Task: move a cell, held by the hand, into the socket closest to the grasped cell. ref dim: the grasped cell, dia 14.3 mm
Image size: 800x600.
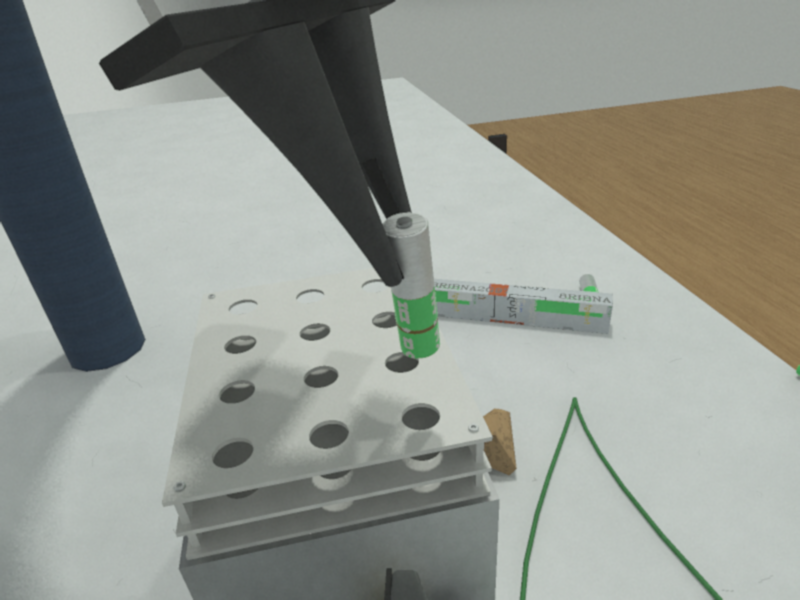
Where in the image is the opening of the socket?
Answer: (420, 416)

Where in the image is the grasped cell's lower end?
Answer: (420, 345)

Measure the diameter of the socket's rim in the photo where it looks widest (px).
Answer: 39

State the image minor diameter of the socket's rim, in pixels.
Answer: 27

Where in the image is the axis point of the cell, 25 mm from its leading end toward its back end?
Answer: (413, 289)

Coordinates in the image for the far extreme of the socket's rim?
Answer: (419, 403)

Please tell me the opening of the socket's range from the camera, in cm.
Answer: 22.2 cm

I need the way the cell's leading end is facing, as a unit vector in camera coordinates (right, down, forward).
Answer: [0.12, 0.76, 0.64]

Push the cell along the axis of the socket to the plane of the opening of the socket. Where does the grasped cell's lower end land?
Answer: (424, 419)

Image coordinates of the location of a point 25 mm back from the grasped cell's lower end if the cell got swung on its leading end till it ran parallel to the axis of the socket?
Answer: (416, 284)

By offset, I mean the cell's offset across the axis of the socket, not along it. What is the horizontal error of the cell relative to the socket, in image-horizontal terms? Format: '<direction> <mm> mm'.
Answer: right 1.5 mm

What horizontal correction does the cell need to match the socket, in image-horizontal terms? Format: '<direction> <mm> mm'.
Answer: left 1.5 mm

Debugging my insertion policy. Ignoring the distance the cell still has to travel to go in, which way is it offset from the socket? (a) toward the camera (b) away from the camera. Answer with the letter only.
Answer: a

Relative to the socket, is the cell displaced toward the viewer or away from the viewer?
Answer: Toward the viewer

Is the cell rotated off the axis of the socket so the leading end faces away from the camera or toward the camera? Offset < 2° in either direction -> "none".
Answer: Away

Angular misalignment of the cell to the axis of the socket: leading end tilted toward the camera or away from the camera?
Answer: Away
